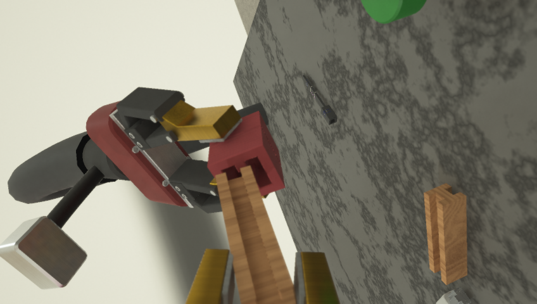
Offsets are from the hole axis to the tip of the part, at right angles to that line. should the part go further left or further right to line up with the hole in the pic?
further right
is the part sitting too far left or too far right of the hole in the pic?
too far left
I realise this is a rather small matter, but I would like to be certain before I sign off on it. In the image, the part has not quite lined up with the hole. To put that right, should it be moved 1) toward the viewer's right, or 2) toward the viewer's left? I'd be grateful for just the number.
1
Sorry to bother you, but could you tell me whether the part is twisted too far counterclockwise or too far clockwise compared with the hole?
Clockwise
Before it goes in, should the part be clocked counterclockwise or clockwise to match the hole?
counterclockwise
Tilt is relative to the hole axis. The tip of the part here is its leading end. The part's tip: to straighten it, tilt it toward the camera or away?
Toward, by 4°.
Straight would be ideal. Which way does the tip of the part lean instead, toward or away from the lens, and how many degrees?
Away from the lens, 4°
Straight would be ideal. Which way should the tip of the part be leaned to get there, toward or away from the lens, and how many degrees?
Toward the lens, 4°
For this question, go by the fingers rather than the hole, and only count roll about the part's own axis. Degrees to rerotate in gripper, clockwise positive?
+12°
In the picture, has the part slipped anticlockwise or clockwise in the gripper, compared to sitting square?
anticlockwise
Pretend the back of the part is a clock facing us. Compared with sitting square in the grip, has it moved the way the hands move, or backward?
It has moved backward, 12°.
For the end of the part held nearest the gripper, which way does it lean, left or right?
right
